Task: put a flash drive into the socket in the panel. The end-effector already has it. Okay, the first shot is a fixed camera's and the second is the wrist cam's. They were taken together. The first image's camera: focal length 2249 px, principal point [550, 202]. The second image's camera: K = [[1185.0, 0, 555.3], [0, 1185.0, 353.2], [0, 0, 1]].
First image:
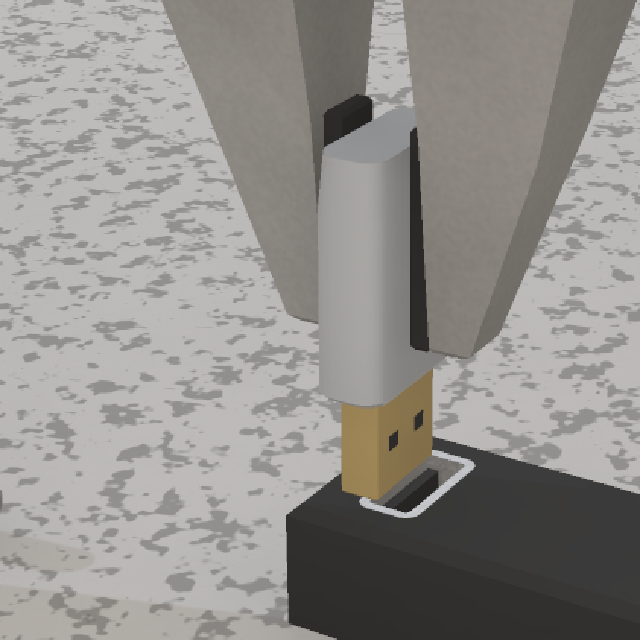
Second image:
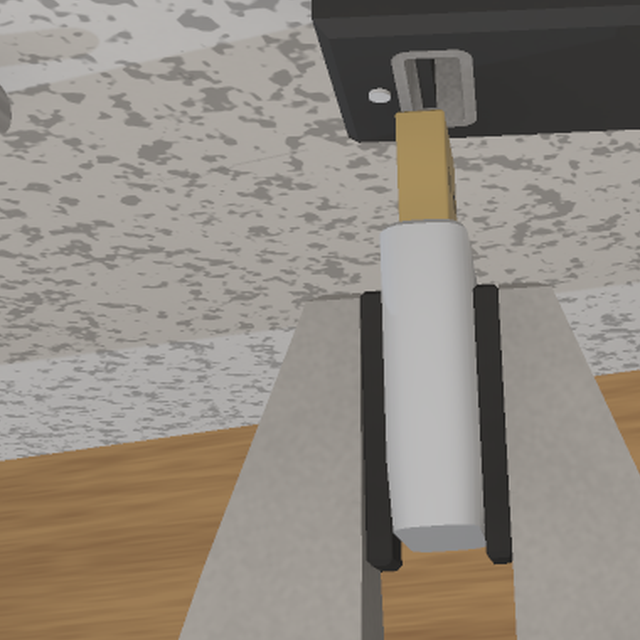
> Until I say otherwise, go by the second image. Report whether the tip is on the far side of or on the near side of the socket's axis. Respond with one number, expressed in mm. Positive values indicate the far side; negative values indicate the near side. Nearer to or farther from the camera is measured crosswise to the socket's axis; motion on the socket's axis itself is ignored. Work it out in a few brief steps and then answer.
The second image: tip at [426, 138], socket at [436, 91]
The first image: tip at [387, 473], socket at [418, 483]
Let g be the gap along the axis, d the offset away from the second image's camera, and s the offset to the right in the second image
s ≈ -1.2 mm
In the second image it looks 4.5 mm out along the axis: 0.88 g + 0.47 d = 4.5
In the first image it looks 1.1 mm out along the axis: 0.87 g - 0.41 d - 0.27 s = 1.1
Solving: g = 2.9 mm, d = 4.2 mm
Final answer: 4.2
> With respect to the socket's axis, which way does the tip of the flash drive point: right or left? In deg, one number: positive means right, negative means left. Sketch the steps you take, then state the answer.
Tip at [426, 138]
30 mm back along its center line: [439, 442]
If it were straight, that would be at [438, 443]
The difference has a component of 0.7 px right
At about 11.2 px/mm, that's 0.7 / 11.2 = 0.1 mm
Its rear end leans asin(0.1 / 30) = 0° that way
Final answer: 0
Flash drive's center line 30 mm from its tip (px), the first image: [388, 214]
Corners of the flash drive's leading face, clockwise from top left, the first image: [340, 491], [397, 445], [433, 454], [377, 502]
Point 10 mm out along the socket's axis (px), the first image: [418, 401]
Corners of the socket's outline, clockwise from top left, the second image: [403, 58], [459, 56], [465, 120], [415, 122]
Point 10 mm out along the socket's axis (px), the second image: [440, 189]
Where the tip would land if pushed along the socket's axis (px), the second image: [424, 112]
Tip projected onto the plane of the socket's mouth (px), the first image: [387, 496]
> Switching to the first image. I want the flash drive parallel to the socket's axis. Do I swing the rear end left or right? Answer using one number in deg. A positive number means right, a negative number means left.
0
